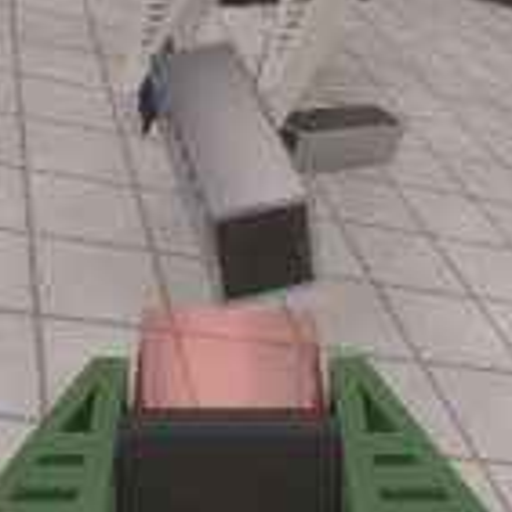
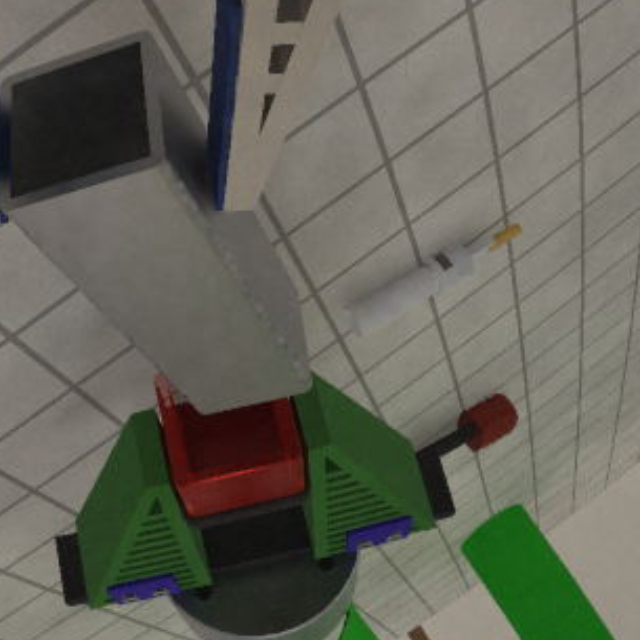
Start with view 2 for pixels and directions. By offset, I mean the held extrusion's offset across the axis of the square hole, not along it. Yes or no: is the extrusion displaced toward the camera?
Yes
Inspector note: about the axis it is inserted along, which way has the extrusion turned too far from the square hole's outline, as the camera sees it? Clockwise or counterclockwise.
clockwise
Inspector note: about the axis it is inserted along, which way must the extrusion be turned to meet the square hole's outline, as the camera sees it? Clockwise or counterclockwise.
counterclockwise
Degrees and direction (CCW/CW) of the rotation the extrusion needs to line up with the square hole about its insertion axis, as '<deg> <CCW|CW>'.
6 CCW
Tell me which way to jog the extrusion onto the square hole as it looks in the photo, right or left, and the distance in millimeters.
Left, 6.4 millimeters
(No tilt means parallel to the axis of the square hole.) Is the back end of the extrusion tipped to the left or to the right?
left
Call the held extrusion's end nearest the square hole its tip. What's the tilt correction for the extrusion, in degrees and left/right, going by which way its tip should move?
12° left
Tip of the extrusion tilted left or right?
Right
